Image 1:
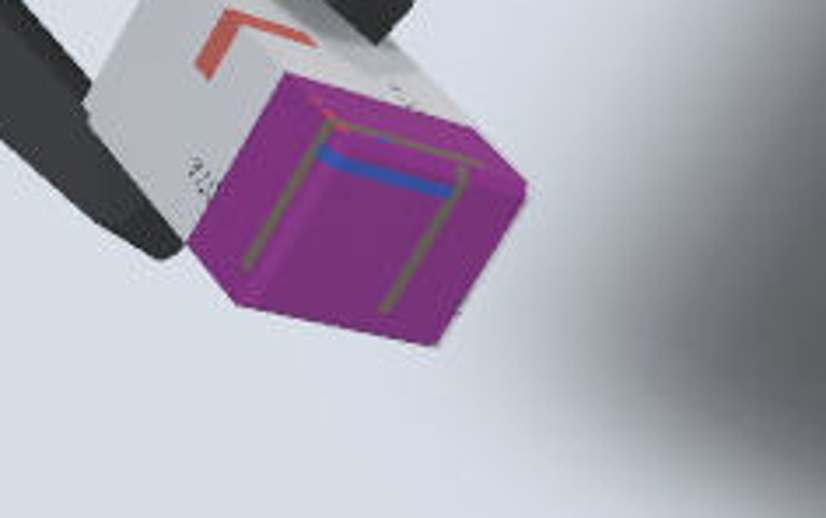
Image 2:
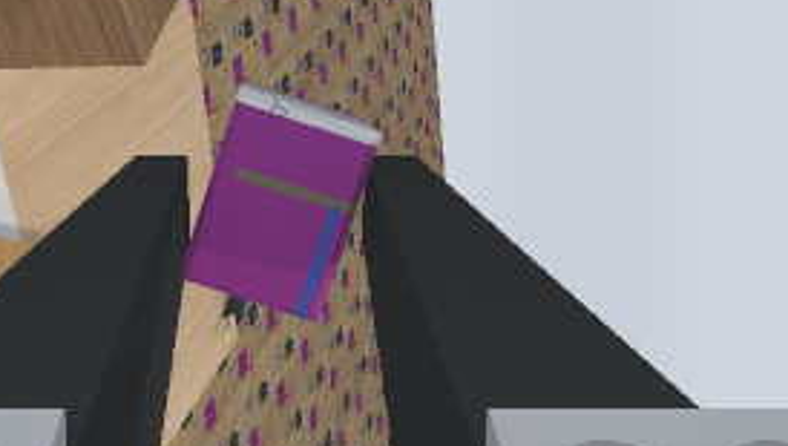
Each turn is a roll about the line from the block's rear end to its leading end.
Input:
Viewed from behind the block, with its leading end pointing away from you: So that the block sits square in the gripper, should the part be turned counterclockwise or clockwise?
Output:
counterclockwise
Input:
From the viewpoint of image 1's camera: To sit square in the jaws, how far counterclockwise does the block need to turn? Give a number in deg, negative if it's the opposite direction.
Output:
-18
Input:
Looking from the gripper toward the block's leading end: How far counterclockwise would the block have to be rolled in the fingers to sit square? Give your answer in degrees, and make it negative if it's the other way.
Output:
+18
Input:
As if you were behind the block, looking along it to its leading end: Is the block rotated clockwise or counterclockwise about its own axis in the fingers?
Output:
clockwise
